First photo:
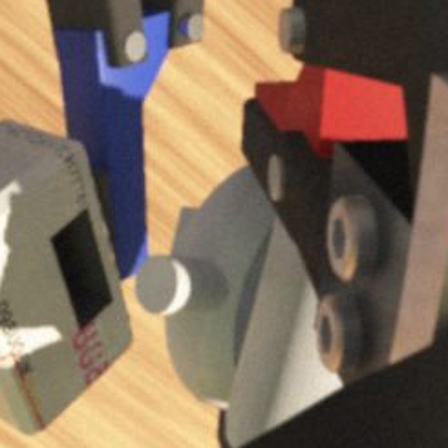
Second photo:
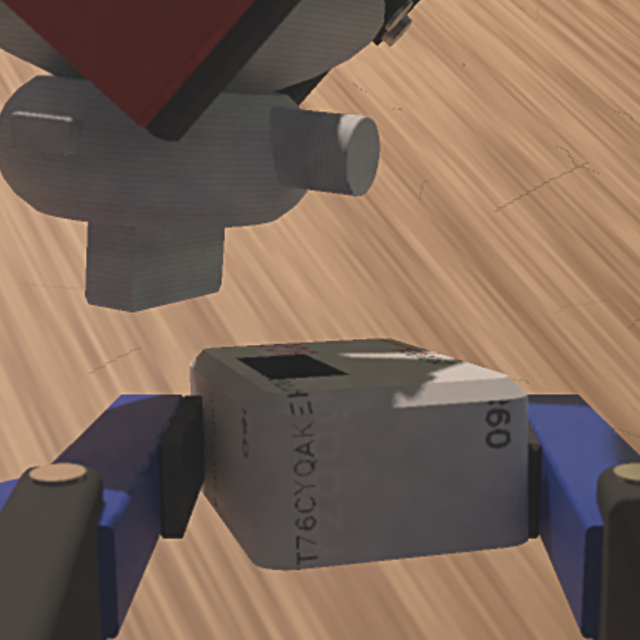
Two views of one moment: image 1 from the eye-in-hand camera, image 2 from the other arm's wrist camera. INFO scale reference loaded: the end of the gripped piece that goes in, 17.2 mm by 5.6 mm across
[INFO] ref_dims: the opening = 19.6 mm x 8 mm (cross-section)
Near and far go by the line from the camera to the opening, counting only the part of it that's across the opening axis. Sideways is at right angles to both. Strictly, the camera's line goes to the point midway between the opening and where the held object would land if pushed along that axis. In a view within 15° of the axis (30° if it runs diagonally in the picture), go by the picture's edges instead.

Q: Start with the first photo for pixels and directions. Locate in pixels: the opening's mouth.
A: (83, 271)

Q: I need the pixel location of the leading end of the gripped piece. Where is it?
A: (180, 259)

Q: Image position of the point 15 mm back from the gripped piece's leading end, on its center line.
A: (252, 285)

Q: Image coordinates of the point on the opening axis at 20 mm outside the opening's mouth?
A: (188, 318)

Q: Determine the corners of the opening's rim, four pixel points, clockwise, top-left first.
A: (49, 238), (87, 206), (113, 300), (80, 332)

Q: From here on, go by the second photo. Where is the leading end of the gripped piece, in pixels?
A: (156, 297)

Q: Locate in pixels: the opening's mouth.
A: (289, 365)

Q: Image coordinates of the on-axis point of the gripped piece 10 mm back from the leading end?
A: (160, 203)

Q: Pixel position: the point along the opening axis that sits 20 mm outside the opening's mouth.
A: (282, 174)

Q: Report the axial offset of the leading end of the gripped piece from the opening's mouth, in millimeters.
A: 7.5

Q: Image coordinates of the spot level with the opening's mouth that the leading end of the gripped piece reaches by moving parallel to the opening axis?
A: (159, 368)

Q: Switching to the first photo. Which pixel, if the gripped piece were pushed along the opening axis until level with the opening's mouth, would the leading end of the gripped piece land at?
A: (143, 245)

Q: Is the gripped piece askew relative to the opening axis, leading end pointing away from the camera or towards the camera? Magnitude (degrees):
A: 9° away

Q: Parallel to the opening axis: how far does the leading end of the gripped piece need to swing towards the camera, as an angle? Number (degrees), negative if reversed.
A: 9

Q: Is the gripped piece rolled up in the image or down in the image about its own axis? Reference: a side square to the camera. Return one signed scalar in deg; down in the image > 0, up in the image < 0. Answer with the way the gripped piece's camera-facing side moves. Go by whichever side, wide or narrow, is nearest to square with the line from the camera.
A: 10

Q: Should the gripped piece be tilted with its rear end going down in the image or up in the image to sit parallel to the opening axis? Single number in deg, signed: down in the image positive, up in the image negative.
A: 1

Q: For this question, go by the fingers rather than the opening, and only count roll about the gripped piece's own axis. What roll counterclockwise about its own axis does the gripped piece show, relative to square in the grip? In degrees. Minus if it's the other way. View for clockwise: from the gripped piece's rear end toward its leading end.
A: -22

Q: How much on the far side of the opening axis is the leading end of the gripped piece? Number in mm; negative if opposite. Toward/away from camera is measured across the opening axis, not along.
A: 11.7

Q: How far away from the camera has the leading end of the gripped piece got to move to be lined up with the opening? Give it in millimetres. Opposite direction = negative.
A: -11.7

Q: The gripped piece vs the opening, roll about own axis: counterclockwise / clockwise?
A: clockwise

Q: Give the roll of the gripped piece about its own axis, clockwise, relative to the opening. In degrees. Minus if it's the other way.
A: 40

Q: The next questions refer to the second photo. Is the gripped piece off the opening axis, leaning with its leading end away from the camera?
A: yes
